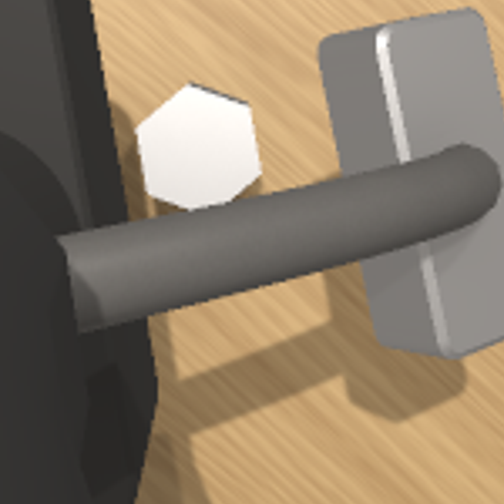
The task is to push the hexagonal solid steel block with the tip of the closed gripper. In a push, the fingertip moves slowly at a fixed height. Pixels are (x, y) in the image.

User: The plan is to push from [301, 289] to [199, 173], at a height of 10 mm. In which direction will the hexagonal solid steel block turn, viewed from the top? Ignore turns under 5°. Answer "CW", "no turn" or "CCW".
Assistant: CW
